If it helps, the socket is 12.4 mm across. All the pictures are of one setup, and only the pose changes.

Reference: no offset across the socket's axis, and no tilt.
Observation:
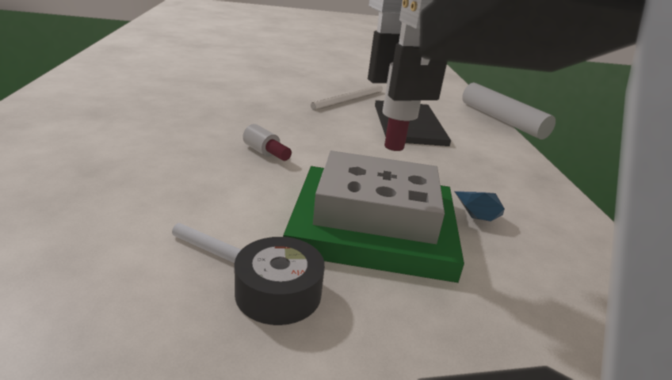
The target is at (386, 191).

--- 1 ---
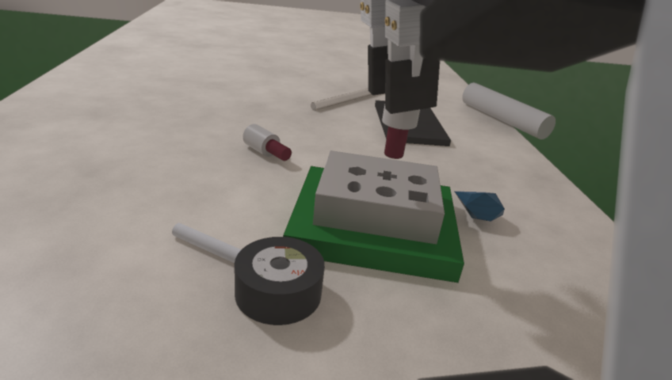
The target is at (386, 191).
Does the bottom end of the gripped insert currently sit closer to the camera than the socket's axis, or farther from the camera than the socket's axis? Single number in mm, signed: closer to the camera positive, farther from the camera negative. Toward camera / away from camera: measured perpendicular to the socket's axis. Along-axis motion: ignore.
-2.6
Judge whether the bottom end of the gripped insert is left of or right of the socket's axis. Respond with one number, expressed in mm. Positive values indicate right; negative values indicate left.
0.5
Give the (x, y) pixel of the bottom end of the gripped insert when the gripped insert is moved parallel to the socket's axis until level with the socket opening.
(387, 189)
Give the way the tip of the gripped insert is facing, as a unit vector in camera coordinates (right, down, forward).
[-0.10, 0.86, 0.49]

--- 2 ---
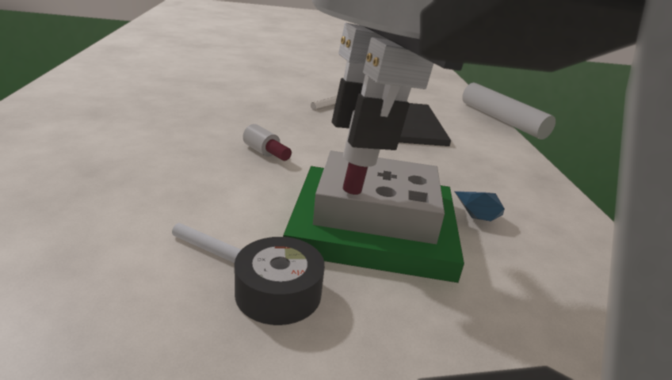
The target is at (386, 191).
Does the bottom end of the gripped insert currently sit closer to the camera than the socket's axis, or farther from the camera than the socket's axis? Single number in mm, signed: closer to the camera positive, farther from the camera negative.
9.5
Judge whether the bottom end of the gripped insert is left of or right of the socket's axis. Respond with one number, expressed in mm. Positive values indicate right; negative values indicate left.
-19.8
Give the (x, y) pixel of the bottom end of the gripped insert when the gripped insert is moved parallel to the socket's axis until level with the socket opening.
(351, 194)
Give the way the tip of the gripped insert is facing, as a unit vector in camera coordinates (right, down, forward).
[-0.20, 0.88, 0.44]

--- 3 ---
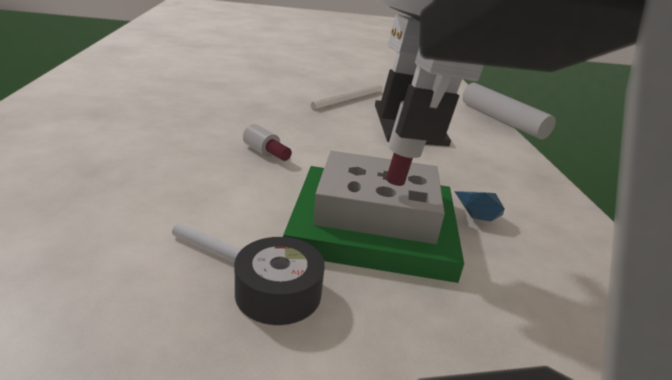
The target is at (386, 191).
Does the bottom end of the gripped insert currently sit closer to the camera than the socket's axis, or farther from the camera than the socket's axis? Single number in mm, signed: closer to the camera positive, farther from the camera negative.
1.8
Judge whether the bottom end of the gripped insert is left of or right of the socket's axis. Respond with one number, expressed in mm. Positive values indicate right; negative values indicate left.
4.1
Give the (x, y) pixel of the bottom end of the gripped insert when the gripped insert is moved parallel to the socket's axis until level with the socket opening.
(392, 194)
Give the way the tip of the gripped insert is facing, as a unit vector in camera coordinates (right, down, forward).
[-0.22, 0.87, 0.45]

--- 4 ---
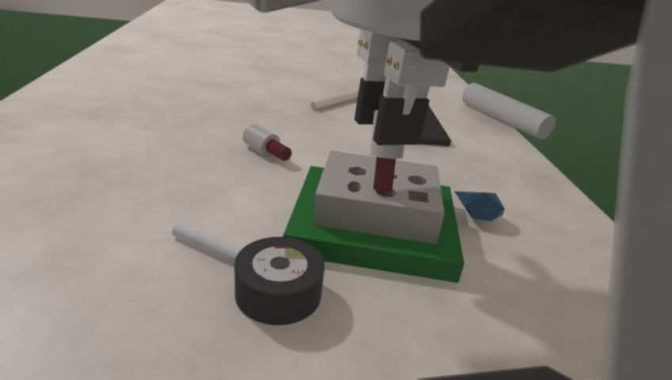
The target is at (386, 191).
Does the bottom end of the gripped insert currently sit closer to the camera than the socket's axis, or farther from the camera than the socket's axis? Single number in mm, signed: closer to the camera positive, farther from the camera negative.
2.7
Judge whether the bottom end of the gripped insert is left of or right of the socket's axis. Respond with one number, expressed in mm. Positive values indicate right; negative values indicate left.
-2.2
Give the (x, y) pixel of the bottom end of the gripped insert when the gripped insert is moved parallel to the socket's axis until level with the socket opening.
(382, 193)
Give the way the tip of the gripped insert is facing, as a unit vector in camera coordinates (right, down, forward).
[-0.09, 0.98, 0.17]

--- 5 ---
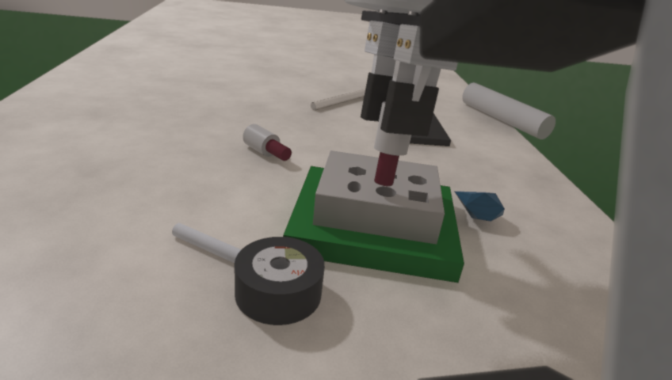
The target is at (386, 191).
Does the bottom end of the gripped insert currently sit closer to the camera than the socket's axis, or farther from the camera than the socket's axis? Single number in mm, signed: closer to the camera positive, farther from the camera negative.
3.1
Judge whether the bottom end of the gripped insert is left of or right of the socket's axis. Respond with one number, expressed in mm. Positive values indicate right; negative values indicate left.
-2.4
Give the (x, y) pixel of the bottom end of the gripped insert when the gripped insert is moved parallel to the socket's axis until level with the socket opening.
(381, 193)
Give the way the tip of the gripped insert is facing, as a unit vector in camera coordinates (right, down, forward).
[-0.16, 0.93, 0.33]

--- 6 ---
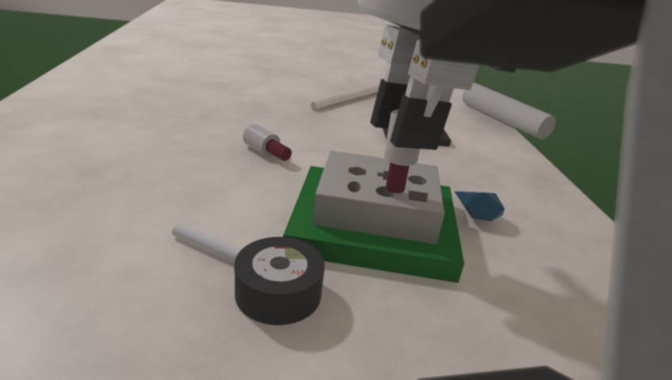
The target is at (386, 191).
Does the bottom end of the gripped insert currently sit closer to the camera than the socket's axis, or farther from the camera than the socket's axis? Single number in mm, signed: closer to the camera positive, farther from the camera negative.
0.6
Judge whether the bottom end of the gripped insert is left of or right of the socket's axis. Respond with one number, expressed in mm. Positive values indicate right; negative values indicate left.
4.8
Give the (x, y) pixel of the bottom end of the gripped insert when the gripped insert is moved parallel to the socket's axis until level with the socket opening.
(394, 193)
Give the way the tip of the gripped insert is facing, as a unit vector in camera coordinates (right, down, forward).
[-0.10, 0.88, 0.47]
